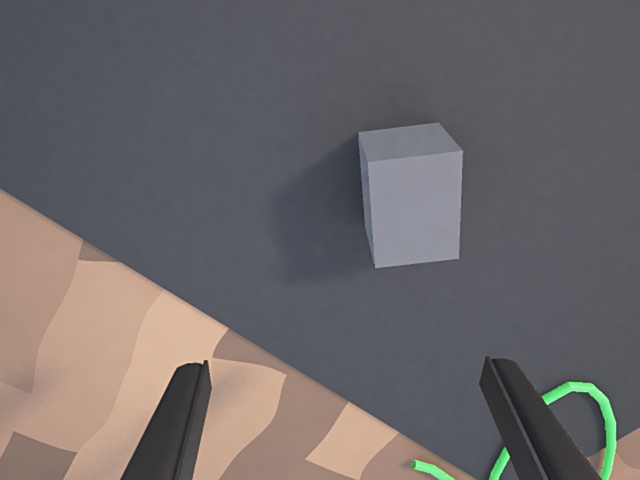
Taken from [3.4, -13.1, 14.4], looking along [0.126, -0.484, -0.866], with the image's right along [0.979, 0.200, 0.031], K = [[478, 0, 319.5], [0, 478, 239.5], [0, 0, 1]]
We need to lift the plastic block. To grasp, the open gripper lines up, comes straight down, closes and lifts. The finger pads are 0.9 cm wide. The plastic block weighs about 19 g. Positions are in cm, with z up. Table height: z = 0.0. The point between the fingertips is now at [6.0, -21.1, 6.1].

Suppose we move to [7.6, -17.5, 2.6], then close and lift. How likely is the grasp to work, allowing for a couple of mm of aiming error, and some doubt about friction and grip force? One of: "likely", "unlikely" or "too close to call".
too close to call

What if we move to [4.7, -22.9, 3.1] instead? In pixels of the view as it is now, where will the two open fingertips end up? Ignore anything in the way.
[177, 336] and [388, 333]
